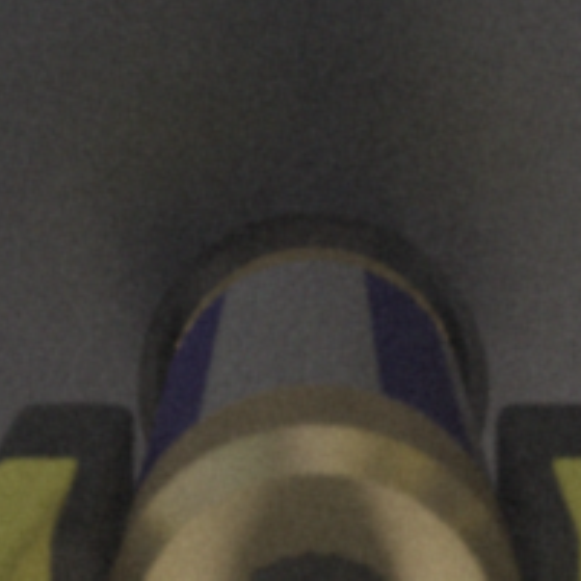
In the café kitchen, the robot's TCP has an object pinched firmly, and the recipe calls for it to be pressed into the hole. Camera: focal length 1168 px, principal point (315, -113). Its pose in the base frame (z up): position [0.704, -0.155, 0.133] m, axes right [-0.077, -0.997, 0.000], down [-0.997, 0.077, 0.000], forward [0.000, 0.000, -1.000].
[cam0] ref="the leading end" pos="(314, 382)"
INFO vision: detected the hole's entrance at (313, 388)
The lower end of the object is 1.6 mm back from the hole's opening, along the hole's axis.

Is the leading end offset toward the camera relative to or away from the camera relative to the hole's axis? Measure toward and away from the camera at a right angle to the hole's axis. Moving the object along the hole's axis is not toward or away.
Toward
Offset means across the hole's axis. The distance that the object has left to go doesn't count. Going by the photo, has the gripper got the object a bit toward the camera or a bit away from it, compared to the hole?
A bit toward the camera, 1 mm.
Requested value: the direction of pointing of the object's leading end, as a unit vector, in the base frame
[0.00, 0.00, -1.00]
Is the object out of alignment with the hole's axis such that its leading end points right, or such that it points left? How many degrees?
0 degrees
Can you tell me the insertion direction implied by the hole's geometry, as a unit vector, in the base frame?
[0.00, 0.00, -1.00]
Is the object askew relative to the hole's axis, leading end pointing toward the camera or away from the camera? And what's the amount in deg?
0 degrees
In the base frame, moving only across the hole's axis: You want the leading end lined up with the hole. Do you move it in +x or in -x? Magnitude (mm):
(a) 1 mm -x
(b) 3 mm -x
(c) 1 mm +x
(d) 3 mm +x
a
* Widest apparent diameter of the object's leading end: 241 px
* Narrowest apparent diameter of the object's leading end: 239 px
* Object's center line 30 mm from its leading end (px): (315, 562)
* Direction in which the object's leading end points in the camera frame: [0.00, 0.00, 1.00]
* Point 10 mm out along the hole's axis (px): (312, 436)
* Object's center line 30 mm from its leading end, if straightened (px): (313, 562)
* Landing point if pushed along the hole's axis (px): (314, 375)
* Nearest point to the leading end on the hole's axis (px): (313, 395)
